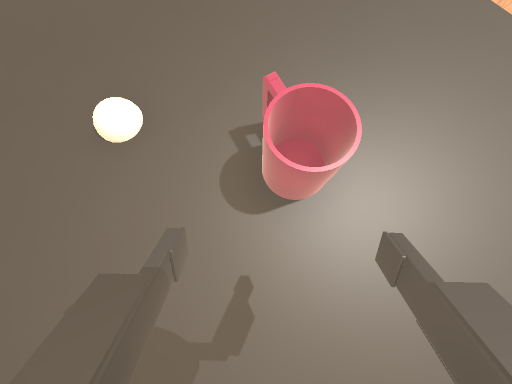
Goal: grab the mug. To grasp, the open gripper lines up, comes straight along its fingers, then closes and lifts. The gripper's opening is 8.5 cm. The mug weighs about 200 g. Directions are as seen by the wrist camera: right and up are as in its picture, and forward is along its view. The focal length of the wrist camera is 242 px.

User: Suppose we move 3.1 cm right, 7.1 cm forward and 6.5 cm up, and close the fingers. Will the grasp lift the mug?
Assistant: Yes

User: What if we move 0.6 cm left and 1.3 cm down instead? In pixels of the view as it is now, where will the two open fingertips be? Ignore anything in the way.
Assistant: [174, 271] and [365, 275]

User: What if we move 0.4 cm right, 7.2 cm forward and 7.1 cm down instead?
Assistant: [219, 316] and [333, 319]

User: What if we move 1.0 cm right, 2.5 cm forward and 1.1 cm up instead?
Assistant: [218, 212] and [374, 215]

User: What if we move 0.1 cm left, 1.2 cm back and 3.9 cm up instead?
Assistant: [176, 150] and [391, 153]

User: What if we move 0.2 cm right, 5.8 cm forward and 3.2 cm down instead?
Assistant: [214, 271] and [338, 274]

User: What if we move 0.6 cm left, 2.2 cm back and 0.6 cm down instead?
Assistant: [152, 270] and [392, 276]

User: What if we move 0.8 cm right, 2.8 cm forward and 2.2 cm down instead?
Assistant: [215, 270] and [367, 273]
